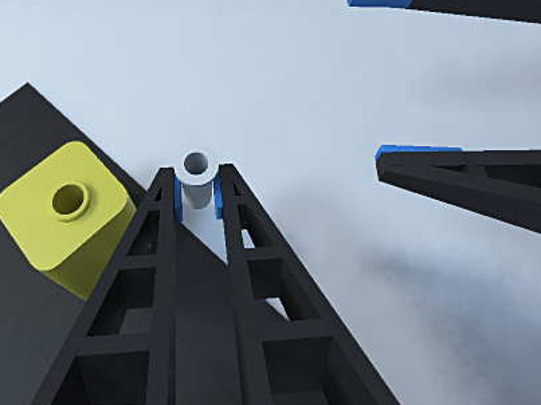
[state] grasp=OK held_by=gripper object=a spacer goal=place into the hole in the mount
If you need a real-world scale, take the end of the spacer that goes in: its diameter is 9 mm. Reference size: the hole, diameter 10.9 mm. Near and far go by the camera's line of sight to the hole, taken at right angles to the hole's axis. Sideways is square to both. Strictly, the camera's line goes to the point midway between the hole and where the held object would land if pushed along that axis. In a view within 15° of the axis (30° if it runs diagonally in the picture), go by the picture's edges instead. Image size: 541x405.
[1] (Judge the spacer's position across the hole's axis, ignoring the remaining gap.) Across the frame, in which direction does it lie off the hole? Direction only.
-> right
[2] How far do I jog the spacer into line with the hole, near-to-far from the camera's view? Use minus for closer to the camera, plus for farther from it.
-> +25 mm
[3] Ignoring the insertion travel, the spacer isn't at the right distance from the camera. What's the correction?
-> Move it farther from the camera.
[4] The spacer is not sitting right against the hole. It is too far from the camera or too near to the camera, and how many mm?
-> Too near to the camera, by 25 mm.
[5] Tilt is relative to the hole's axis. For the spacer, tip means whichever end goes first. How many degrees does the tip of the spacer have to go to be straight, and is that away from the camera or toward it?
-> 6°, toward the camera
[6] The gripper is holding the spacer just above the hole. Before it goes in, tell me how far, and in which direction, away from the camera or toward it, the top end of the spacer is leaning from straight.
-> 6 degrees, toward the camera
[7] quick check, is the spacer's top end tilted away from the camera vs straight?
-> no
